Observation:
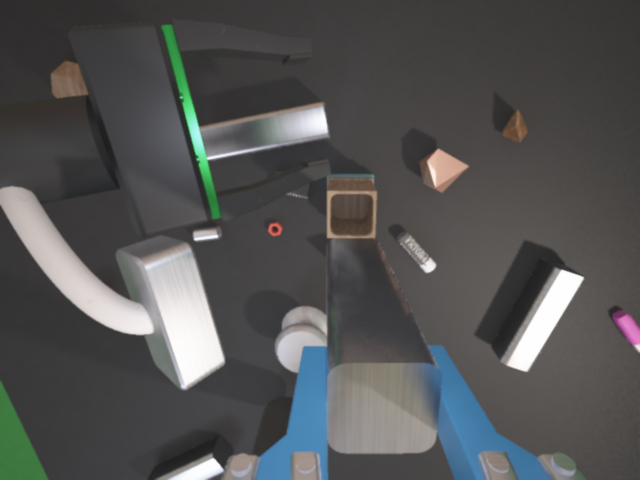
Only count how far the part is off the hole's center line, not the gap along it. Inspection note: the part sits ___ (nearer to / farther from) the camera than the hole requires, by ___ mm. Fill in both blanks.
Farther from, 13 mm
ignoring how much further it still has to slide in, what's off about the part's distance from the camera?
it's too far
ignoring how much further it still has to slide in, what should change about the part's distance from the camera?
make it closer
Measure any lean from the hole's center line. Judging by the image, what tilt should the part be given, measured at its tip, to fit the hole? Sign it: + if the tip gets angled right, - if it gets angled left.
3°
